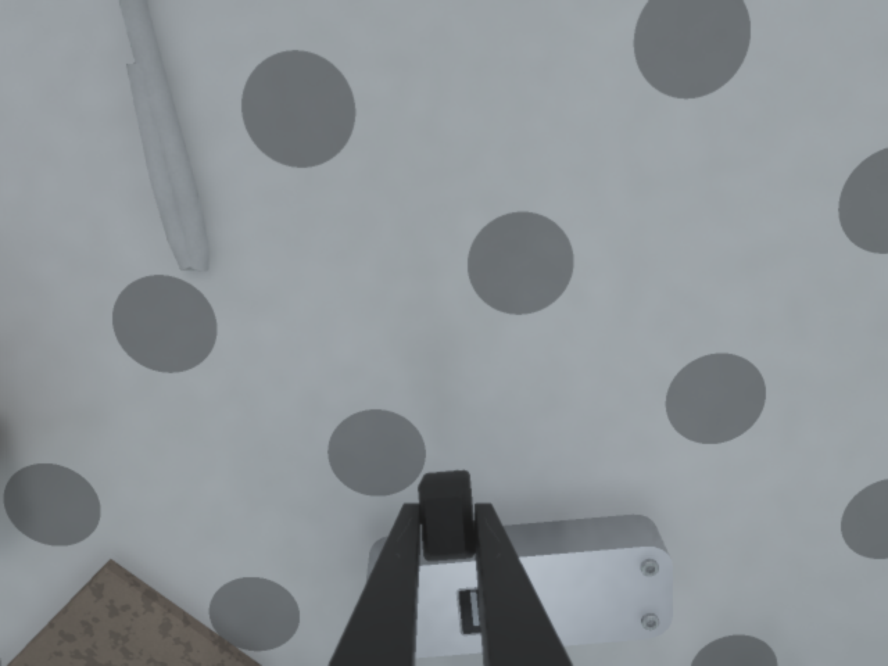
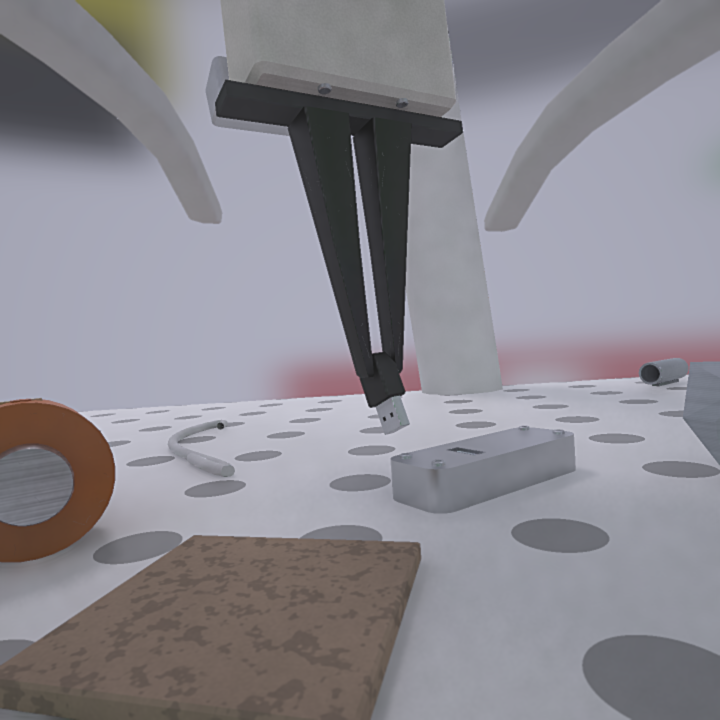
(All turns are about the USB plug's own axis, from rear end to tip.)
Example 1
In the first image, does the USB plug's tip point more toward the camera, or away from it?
Away

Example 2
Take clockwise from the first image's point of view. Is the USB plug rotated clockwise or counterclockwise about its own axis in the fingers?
Counterclockwise

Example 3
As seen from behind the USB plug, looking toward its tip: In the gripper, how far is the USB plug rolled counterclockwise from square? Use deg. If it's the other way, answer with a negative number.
5
